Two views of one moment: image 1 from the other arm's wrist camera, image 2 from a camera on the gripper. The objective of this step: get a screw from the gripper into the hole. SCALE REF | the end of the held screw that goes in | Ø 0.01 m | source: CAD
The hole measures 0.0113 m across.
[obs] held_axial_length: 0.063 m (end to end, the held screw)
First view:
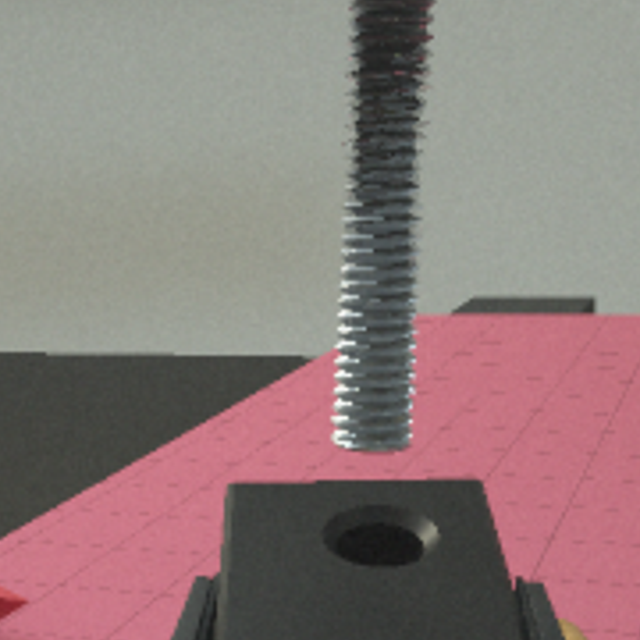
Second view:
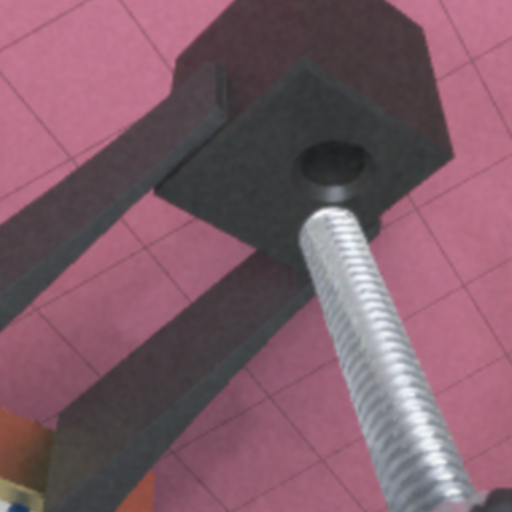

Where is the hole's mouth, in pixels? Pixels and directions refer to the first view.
(380, 534)
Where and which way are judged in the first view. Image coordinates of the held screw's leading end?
(371, 444)
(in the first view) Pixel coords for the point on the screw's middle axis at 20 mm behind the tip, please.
(379, 278)
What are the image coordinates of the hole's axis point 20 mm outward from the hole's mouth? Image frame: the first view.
(384, 393)
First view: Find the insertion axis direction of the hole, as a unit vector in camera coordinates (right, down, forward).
[-0.01, 0.86, 0.51]
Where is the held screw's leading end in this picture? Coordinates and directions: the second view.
(328, 231)
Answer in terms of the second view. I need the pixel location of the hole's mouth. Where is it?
(333, 171)
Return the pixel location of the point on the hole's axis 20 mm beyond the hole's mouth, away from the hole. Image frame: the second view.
(340, 267)
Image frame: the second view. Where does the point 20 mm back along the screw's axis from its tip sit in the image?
(364, 324)
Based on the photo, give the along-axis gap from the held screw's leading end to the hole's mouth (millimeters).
13
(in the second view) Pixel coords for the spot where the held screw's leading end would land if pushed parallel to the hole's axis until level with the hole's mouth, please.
(324, 170)
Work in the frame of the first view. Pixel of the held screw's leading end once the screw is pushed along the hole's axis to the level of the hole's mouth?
(369, 537)
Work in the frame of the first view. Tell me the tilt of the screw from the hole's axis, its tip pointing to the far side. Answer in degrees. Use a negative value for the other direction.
-15
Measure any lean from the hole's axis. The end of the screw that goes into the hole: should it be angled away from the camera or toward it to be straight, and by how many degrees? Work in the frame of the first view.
Away from the camera, 15°
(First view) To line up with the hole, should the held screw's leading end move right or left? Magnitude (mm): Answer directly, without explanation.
1 mm right
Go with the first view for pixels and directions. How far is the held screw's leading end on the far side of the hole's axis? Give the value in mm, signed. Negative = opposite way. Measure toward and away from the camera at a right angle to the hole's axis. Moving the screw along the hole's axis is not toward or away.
-1
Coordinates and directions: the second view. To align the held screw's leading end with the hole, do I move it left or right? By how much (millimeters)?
1 mm right
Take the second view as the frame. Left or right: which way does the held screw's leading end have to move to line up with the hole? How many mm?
1 mm right
